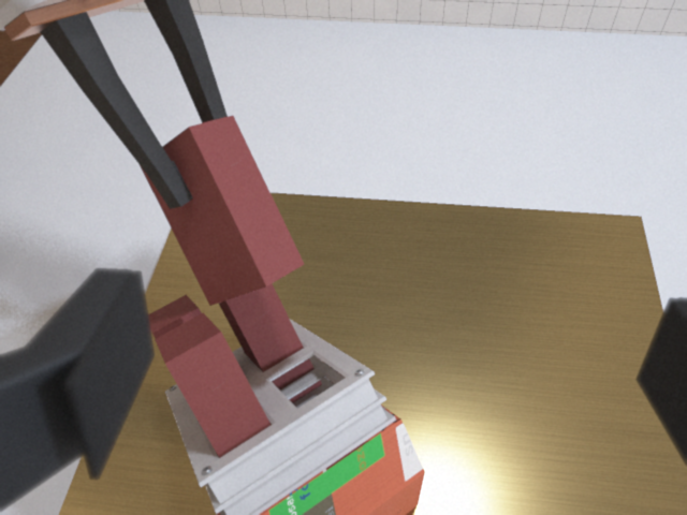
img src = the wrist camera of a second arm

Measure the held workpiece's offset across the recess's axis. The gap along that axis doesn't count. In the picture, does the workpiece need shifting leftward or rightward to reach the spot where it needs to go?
It needs shifting rightward.
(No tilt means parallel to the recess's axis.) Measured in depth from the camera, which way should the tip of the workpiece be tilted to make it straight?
Away from the camera
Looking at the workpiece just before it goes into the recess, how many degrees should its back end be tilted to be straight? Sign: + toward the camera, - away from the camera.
+9°
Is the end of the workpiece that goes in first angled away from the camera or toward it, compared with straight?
toward
